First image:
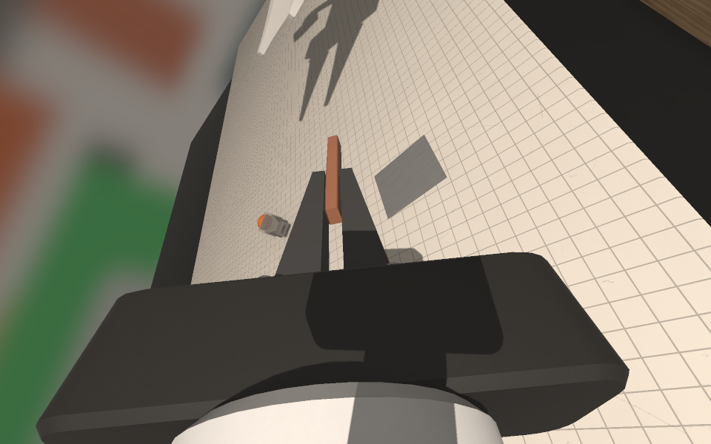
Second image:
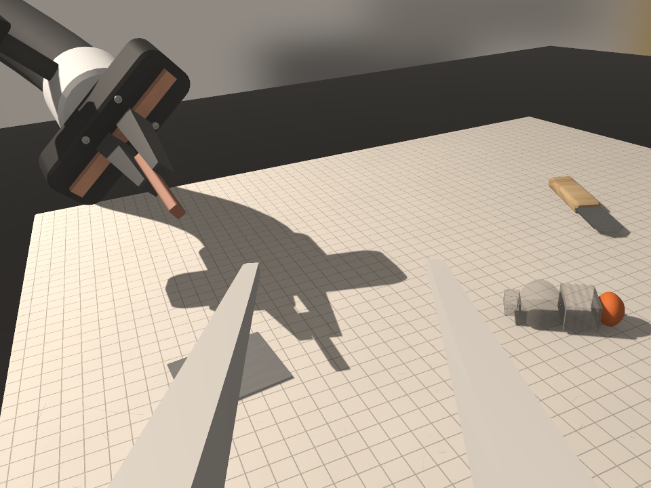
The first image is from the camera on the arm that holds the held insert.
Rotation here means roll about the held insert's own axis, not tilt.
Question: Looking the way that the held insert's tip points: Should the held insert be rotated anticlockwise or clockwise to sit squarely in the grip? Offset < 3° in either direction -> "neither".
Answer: clockwise
